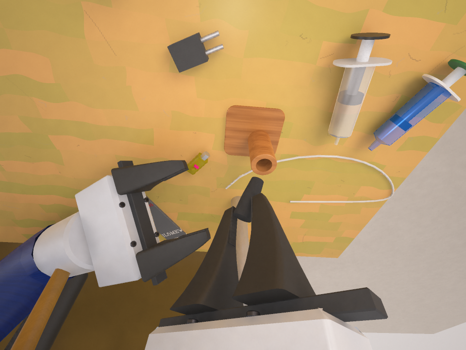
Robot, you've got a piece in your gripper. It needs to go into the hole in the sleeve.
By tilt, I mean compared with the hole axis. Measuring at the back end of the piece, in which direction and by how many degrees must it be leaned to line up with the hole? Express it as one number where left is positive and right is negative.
-28°
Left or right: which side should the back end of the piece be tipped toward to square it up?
Right
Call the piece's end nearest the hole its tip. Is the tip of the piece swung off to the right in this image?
Yes.
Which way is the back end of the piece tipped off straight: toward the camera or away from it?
The back end is tipped away from the camera.
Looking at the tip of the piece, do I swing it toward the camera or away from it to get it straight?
Away
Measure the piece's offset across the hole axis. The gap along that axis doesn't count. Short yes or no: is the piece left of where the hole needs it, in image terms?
Yes
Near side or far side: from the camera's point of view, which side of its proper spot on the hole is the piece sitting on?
Near side
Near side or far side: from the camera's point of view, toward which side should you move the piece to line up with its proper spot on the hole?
Far side
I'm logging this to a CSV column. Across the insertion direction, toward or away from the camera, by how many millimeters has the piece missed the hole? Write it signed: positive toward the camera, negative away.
3
